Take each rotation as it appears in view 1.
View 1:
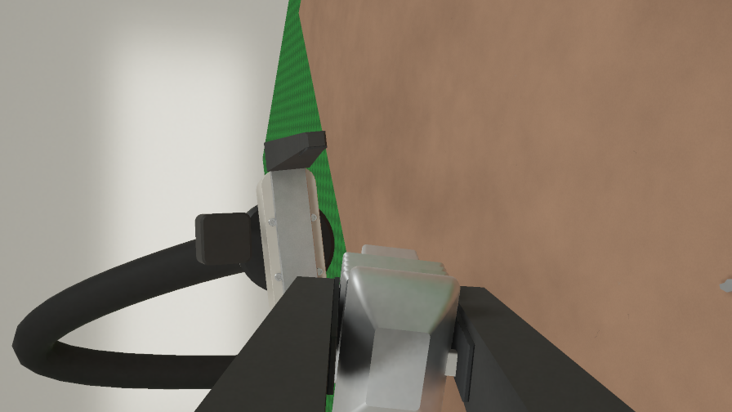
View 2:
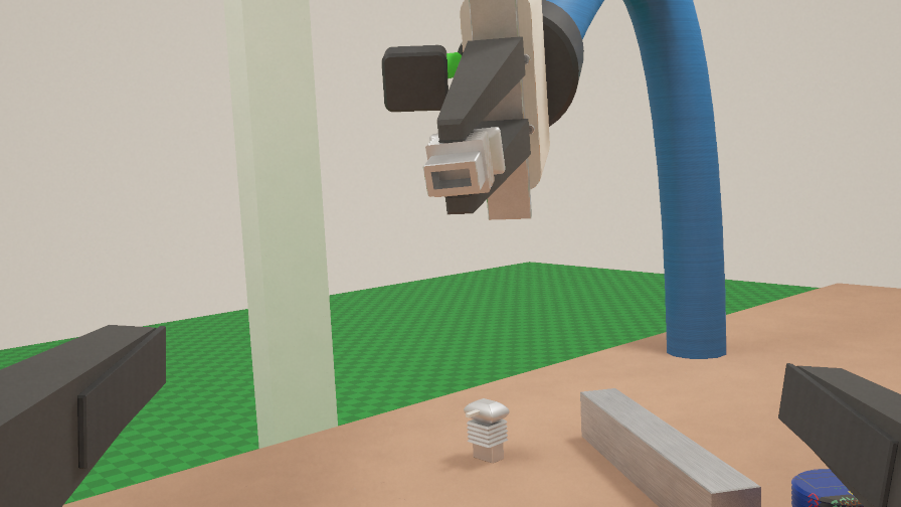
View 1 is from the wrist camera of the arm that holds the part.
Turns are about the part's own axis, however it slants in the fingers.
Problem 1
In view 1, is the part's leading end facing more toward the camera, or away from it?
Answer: away

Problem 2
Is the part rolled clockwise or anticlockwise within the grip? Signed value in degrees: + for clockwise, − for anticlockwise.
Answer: 3

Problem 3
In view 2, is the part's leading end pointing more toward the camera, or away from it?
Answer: toward
